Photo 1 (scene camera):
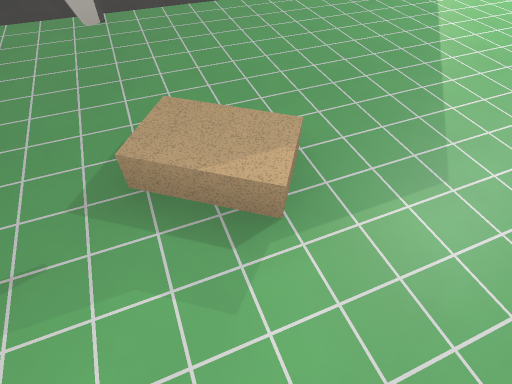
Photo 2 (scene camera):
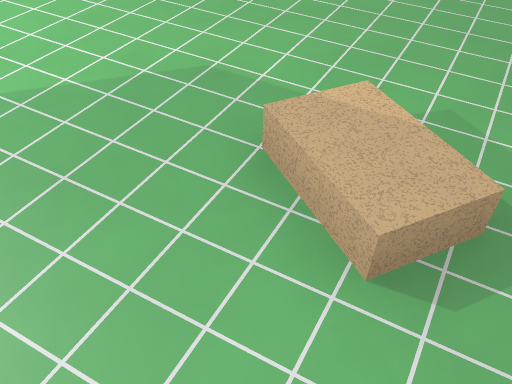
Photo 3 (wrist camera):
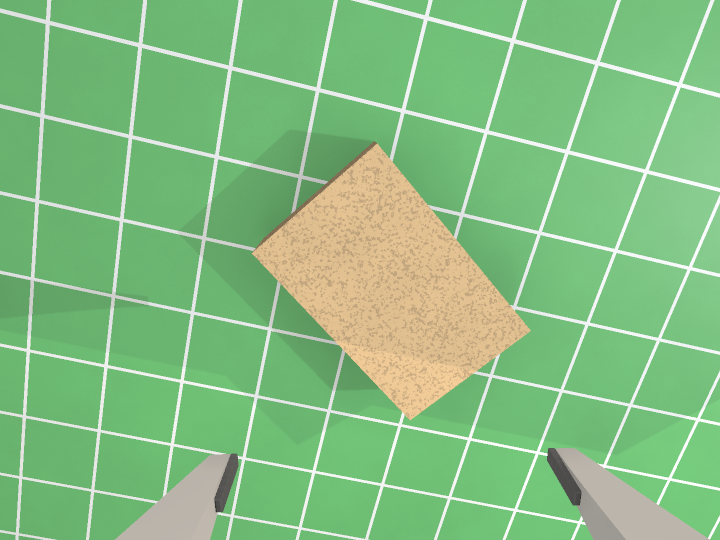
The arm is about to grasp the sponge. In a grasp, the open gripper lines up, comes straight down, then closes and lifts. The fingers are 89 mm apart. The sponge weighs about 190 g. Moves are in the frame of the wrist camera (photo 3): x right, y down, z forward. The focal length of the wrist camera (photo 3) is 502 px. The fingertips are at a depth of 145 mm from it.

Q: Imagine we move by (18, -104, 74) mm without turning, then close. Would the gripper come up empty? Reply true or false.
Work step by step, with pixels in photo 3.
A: Open fingertips: (321, 156) and (525, 153)
Their height above the table: 19 mm
Way in: clear.
The fingers overlap it by 12 mm from their tips.
They meet a corner or a slope.
That's too steep for friction to hold.
Answer: true
